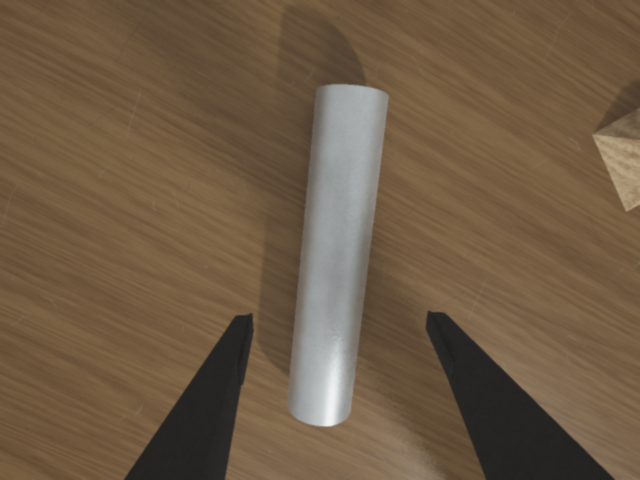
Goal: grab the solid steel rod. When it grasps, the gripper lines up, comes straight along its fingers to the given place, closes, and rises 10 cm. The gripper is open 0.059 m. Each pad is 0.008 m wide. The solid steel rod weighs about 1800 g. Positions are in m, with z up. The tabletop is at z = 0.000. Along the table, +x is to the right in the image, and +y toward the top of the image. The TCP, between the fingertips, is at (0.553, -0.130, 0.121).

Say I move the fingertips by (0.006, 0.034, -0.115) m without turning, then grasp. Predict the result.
It swings in the fingers, since they grip too far from its center of mass.

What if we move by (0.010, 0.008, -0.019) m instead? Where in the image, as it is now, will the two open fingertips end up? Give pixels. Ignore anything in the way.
(286, 283) and (439, 281)

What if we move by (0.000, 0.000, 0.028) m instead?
(238, 360) and (456, 356)
